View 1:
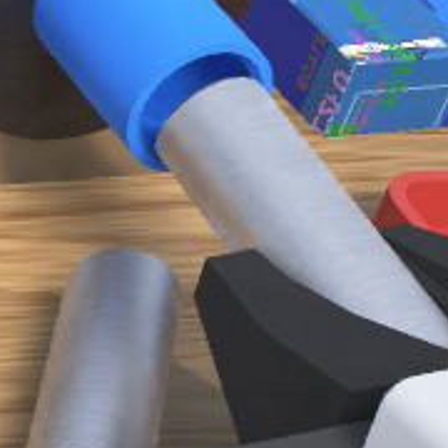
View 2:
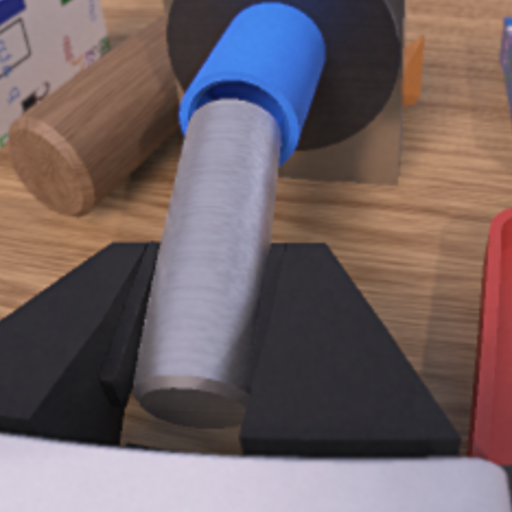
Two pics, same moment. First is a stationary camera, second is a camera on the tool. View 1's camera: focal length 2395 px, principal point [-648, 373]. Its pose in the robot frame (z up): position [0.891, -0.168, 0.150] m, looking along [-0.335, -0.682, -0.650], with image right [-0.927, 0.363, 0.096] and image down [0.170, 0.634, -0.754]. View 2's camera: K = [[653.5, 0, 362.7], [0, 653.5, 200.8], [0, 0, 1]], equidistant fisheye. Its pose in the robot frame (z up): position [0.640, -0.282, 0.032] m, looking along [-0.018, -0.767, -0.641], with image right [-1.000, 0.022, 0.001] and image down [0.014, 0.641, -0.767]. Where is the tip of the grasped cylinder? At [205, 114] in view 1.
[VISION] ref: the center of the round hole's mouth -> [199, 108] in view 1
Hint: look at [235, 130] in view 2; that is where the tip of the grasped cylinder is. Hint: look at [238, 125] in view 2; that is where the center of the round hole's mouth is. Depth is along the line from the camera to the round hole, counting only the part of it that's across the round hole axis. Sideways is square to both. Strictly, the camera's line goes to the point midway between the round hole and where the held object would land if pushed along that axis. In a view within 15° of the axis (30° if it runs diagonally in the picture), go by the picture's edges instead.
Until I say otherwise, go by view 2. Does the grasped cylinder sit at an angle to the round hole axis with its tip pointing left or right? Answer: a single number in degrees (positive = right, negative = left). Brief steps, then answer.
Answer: Tip at [235, 130]
50 mm back along its center line: [194, 398]
If it were straight, that would be at [133, 360]
The difference has a component of 72.8 px right
At about 7.89 px/mm, that's 72.8 / 7.89 = 9.2 mm
Its back end leans asin(9.2 / 50) = 11° that way, so its tip points left
So: -11
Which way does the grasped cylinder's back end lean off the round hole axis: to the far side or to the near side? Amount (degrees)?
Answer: Far side, 6 degrees
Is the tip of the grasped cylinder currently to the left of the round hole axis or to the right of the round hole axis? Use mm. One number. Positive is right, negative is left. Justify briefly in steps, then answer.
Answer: Tip at [235, 130], round hole at [238, 125]
Gap along the axis ≈ 1.6 mm
Pushed straight in, it lands at [237, 125]
Its miss has a component of 0.5 px left
Scale that way ≈ 5.58 px/mm
Offset = 0.5 / 5.58 = 0.1 mm
So: -0.1
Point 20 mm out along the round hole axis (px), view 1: [272, 192]
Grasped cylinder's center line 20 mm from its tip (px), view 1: [283, 216]
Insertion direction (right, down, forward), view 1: [-0.24, -0.65, 0.72]
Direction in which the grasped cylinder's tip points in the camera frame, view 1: [-0.33, -0.76, 0.56]
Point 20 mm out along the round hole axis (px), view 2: [205, 196]
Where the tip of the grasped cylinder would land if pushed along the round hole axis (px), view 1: [199, 108]
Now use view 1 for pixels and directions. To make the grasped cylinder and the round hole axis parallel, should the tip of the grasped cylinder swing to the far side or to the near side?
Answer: Far side
